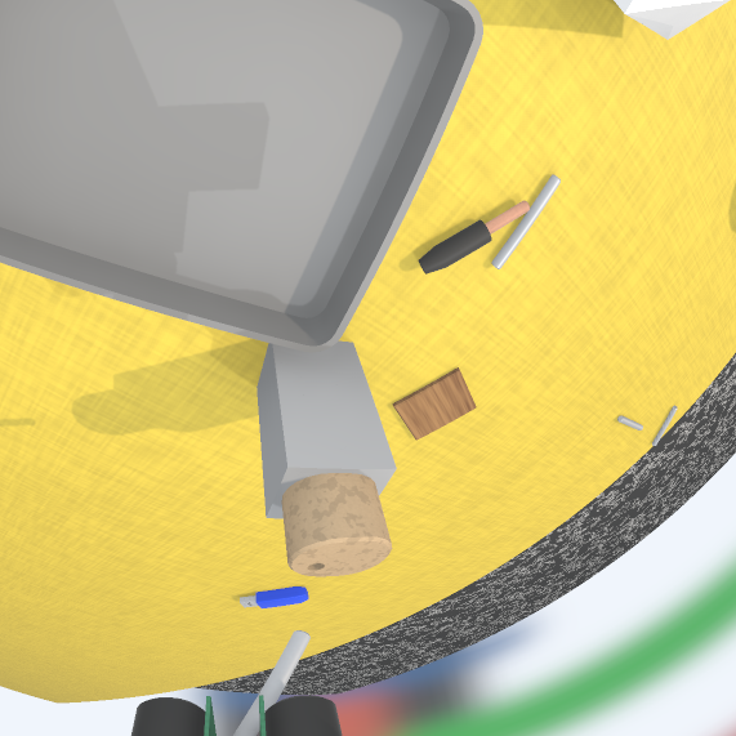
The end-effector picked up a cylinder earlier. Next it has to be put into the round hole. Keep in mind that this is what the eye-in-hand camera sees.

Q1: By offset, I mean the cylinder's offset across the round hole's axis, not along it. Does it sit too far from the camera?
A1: No.
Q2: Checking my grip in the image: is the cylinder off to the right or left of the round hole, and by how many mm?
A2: Left, 4.9 mm
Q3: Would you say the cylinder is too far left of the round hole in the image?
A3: Yes
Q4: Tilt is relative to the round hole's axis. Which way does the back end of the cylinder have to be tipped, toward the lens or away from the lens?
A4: Away from the lens
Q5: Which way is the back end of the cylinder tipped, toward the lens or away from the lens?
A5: Toward the lens
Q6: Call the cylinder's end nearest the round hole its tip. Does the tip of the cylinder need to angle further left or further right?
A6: Further left
